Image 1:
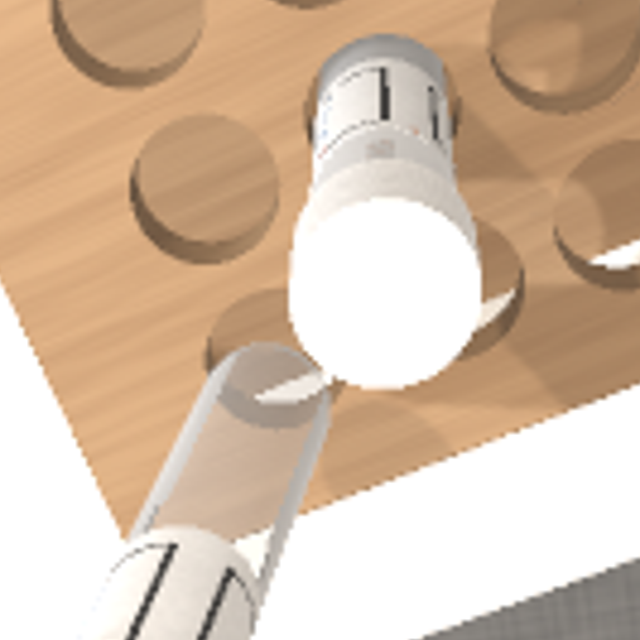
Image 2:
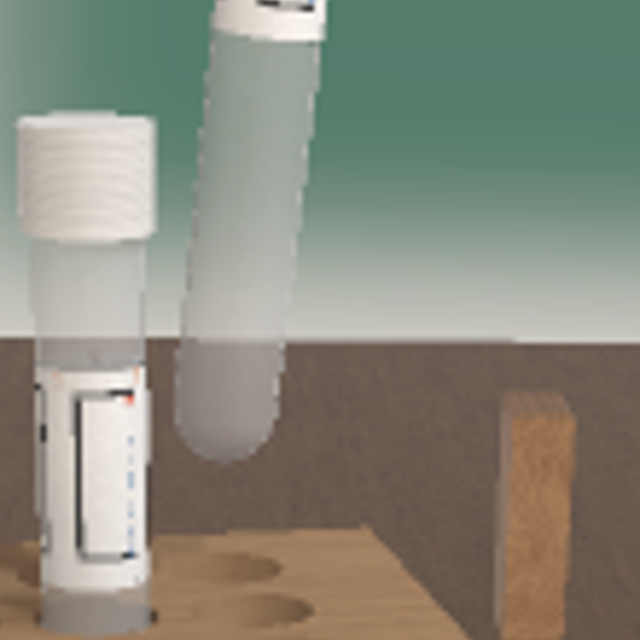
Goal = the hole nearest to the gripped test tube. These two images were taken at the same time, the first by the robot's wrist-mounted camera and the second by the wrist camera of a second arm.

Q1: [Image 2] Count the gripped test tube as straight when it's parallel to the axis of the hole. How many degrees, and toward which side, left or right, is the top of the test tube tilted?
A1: 7 degrees, right

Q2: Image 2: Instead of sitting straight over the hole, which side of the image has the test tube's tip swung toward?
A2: Left

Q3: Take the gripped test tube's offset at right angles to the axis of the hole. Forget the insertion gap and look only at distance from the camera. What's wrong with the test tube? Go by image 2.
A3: Too close to the camera.

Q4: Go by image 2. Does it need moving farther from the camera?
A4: Yes.

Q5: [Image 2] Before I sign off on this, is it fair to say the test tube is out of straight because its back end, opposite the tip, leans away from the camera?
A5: No

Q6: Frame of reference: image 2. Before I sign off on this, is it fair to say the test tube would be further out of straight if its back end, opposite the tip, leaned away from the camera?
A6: No

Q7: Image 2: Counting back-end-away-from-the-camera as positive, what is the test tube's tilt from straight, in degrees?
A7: -2 degrees
